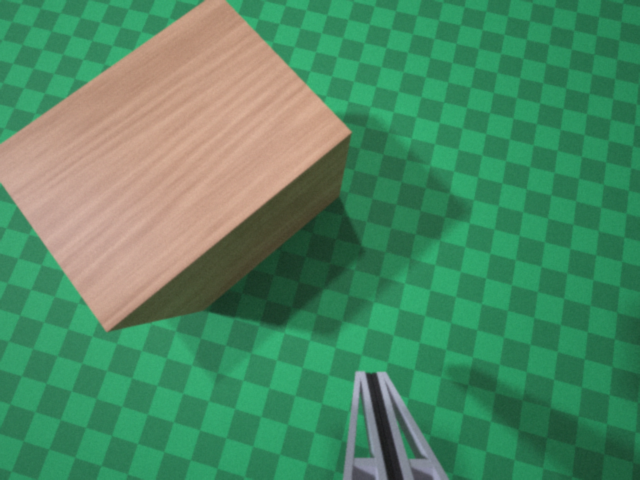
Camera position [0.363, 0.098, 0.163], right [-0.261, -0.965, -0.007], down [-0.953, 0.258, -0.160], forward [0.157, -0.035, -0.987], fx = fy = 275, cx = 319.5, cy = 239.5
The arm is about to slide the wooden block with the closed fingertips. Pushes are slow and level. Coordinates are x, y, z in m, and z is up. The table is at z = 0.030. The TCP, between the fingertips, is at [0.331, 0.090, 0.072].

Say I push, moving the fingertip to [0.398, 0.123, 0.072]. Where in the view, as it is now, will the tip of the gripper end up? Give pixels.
[223, 204]

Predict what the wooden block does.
It slides along with almost no turn.
